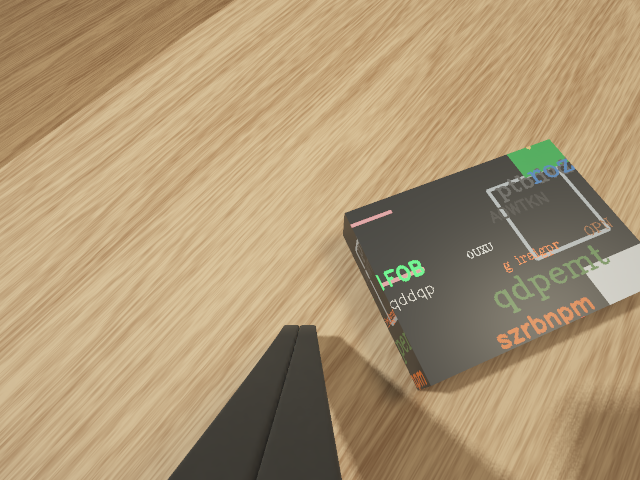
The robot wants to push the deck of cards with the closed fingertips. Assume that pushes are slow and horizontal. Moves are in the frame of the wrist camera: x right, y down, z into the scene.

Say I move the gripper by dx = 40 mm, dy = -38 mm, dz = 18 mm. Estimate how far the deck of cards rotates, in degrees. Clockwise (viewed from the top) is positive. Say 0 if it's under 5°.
18

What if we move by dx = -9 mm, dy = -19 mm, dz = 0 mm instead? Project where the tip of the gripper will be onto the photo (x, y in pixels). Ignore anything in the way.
[274, 277]

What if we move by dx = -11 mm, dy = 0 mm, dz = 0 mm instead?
[267, 332]
